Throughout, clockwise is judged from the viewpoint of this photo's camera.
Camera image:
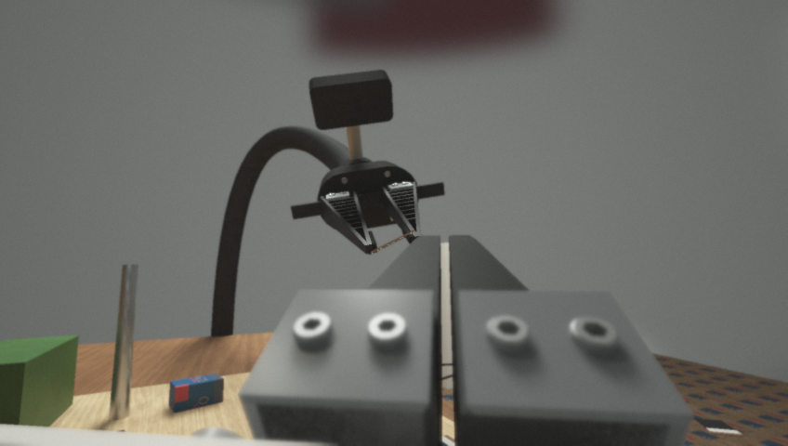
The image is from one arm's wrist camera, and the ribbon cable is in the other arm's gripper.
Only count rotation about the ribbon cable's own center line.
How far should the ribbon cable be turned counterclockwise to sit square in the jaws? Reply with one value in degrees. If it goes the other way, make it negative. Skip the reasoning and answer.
-17
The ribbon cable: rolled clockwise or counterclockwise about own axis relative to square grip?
Counterclockwise
